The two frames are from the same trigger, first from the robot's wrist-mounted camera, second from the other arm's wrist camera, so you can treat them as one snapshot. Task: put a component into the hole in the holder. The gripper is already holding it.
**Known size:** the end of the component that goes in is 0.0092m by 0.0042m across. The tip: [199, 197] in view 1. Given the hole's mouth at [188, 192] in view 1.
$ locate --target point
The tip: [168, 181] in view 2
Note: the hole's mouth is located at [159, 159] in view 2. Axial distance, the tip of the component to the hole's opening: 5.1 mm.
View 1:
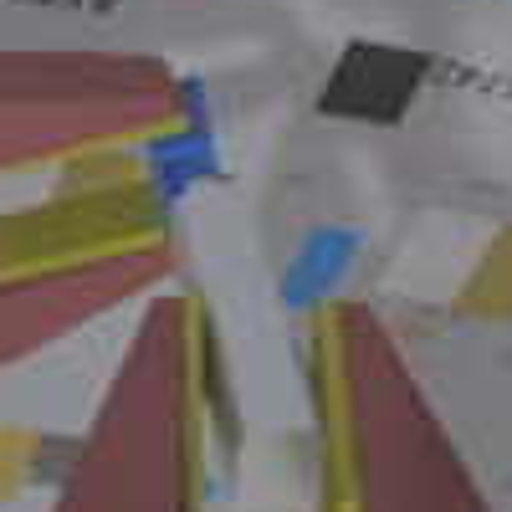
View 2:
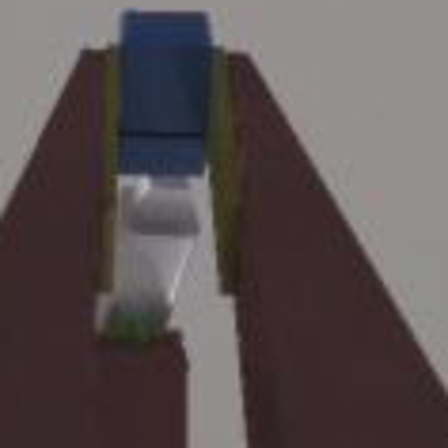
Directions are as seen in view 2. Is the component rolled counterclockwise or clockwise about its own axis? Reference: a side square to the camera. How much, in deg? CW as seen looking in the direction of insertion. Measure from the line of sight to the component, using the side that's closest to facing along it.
23.5 degrees clockwise
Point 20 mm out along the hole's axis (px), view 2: [154, 266]
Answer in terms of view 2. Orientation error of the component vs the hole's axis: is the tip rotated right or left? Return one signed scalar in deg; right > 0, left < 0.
12.0
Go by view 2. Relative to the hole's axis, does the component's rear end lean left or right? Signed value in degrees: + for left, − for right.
12.0
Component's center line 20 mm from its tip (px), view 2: [139, 275]
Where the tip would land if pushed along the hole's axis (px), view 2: [170, 153]
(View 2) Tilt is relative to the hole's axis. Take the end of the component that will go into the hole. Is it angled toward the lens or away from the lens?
Toward the lens
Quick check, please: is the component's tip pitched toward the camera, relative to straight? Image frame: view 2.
Yes
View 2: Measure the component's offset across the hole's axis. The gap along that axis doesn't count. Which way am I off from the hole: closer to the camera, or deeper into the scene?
Deeper into the scene.
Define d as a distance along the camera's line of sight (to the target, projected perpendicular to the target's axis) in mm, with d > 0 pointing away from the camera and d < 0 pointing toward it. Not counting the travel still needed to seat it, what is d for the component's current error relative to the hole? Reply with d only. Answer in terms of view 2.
1.5
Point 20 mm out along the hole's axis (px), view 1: [199, 271]
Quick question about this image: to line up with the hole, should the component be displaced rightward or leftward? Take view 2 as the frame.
It should be displaced leftward.
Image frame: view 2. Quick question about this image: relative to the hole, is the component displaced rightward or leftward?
It's displaced rightward.
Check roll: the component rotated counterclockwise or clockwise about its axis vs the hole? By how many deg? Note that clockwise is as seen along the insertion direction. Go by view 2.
9.1 degrees clockwise
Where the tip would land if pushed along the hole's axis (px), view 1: [197, 179]
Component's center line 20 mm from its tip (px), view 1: [231, 303]
